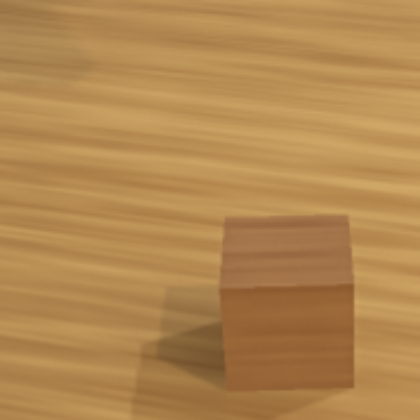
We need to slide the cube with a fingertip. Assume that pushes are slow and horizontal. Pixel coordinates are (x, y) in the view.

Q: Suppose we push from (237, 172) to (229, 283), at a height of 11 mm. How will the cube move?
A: It slides, and turns counterclockwise by about 20° (seen from above).
